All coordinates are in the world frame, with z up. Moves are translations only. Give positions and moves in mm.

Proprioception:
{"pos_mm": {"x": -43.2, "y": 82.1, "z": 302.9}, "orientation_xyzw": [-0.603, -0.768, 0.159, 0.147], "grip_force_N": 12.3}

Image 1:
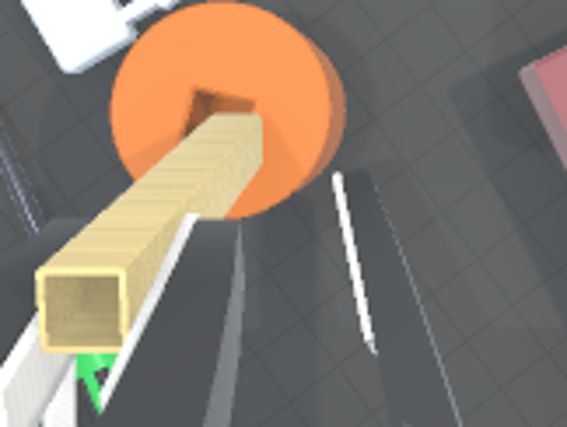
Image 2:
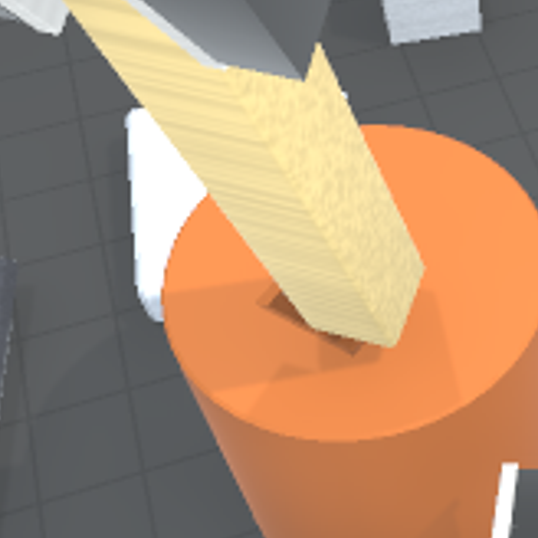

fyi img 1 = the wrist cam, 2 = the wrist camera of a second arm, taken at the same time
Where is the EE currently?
{"x": -43.2, "y": 82.1, "z": 302.9}
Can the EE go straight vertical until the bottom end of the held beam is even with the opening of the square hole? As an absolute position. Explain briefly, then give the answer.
Now at {"x": -43.2, "y": 82.1, "z": 302.9}
Move by {"x": 0.0, "y": 0.0, "z": -4.2}
x: -43.2 + 0.0 = -43.2
y: 82.1 + 0.0 = 82.1
z: 302.9 - 4.2 = 298.7
So: {"x": -43.2, "y": 82.1, "z": 298.7}
